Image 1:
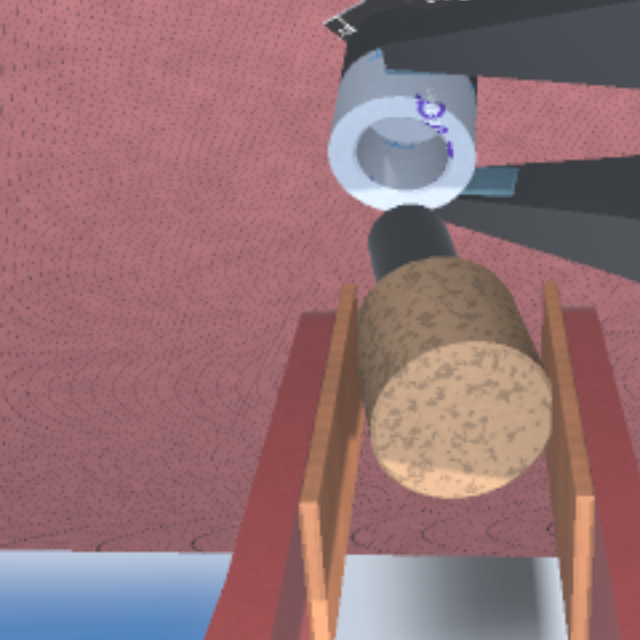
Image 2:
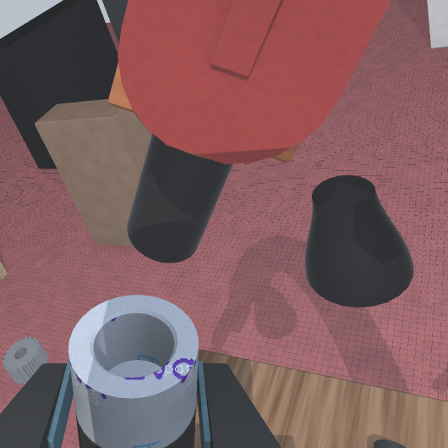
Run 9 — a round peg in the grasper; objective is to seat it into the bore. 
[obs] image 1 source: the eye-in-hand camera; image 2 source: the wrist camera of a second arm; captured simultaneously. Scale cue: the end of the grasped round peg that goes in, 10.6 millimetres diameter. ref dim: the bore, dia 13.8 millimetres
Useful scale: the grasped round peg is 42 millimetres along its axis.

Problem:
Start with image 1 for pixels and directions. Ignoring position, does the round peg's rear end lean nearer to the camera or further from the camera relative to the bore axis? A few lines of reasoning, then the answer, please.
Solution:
Tip at (407, 236)
30 mm back along its center line: (445, 359)
If it were straight, that would be at (391, 415)
The difference has a component of 49.0 px nearer to the camera
At about 5.96 px/mm, that's 49.0 / 5.96 = 8.2 mm
Its rear end leans asin(8.2 / 30) = 16° that way, so its tip points further from the camera
Answer: Nearer

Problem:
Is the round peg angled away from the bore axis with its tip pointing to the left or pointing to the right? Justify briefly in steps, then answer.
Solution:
Tip at (407, 236)
30 mm back along its center line: (445, 359)
If it were straight, that would be at (391, 415)
The difference has a component of 47.0 px to the right
At about 9.1 px/mm, that's 47.0 / 9.1 = 5.2 mm
Its rear end leans asin(5.2 / 30) = 10° that way, so its tip points to the left
Answer: Left

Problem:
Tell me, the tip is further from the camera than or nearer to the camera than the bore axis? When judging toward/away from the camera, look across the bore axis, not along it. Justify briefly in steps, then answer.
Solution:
Image 1: tip at (407, 236), bore at (402, 157)
Image 2: tip at (161, 238), bore at (133, 340)
Let g be the gap along the axis, d the offset away from image 1's camera, and s the offset to the right in image 1
s ≈ 1.7 mm
In image 1 it looks 10.3 mm out along the axis: 0.62 g + 0.79 d - 0.01 s = 10.3
In image 2 it looks 4.5 mm across the axis (right is positive): -0.95 d - 0.32 s = 4.5
Solving: g = 23.4 mm, d = -5.3 mm
Answer: Nearer

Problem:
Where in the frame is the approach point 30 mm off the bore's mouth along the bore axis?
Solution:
(388, 298)

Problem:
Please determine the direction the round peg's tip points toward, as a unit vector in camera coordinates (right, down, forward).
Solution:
[-0.22, -0.45, 0.87]

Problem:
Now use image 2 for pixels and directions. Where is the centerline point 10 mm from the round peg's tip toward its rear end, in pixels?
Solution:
(178, 190)

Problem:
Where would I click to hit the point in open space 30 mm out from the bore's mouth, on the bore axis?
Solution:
(128, 189)

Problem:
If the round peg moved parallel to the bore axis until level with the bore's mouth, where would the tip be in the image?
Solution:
(161, 354)

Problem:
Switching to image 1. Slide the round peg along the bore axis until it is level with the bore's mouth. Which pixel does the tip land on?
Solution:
(416, 129)
